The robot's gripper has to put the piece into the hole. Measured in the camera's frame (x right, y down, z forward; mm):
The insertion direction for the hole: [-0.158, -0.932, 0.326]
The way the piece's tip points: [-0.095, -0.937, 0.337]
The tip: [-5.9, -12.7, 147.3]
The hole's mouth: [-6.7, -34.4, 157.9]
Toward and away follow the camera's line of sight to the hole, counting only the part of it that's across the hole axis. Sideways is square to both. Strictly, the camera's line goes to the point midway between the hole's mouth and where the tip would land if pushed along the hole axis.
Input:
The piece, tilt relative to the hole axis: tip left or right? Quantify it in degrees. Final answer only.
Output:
Right, 4°
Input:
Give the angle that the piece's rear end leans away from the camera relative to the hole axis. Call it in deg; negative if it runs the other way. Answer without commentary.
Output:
-1
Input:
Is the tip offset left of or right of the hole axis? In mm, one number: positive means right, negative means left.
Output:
-3
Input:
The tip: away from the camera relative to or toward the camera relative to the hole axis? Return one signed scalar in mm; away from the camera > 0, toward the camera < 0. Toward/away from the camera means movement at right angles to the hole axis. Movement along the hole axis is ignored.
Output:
-3
